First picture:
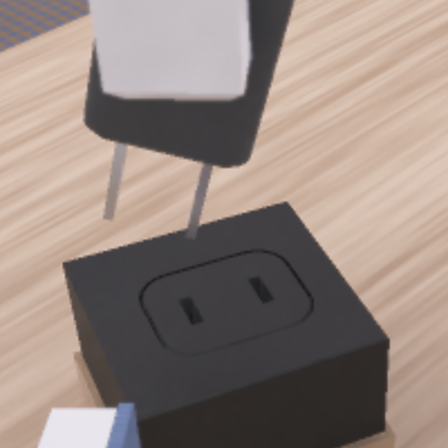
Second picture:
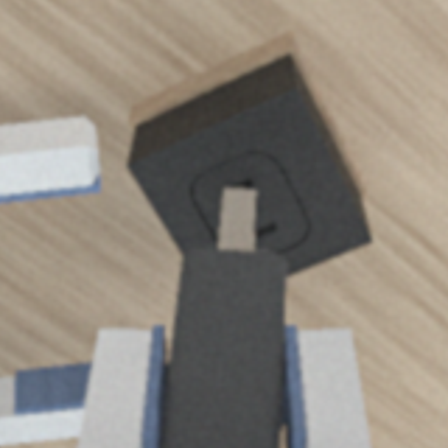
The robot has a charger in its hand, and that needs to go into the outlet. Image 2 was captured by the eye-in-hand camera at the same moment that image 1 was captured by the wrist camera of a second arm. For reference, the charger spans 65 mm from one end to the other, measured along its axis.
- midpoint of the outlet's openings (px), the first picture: (226, 299)
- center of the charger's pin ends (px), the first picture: (151, 217)
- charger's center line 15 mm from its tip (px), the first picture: (167, 142)
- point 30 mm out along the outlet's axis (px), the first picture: (213, 150)
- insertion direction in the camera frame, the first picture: [-0.01, 0.72, 0.69]
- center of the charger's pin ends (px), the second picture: (240, 213)
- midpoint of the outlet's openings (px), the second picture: (251, 210)
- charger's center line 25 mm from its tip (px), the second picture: (232, 309)
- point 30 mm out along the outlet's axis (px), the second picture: (254, 284)
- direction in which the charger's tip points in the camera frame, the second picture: [0.06, -0.76, 0.64]
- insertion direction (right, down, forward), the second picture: [0.00, -0.56, 0.83]
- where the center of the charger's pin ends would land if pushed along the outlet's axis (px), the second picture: (239, 170)
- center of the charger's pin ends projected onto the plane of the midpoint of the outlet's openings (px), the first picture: (164, 309)
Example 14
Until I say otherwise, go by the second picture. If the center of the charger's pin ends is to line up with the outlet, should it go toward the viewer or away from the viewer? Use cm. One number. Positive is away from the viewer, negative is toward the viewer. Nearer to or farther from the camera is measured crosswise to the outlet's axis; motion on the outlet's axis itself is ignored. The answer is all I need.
1.02
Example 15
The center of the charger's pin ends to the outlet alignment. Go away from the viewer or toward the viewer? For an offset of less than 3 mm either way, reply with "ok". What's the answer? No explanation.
away
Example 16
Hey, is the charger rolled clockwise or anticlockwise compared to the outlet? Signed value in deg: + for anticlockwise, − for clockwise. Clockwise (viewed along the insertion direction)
-27
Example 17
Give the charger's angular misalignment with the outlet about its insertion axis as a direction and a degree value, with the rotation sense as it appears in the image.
clockwise 27 deg
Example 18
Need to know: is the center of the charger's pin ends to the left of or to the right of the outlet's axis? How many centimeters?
0.24 cm left
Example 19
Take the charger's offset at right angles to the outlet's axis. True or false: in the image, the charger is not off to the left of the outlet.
False
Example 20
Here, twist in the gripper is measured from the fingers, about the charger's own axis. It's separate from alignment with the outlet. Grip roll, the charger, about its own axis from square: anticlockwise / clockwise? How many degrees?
0 degrees
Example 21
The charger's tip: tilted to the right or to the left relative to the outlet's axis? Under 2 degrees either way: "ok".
right
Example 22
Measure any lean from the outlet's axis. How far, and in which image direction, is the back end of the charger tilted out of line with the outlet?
4° to the left
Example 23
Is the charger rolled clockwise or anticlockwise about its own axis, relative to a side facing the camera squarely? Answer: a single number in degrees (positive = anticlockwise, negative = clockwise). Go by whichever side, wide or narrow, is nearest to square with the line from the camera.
3
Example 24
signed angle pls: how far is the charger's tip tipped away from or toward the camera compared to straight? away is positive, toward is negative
-16°
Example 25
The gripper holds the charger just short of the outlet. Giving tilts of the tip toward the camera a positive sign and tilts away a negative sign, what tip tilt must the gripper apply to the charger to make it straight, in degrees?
-16°
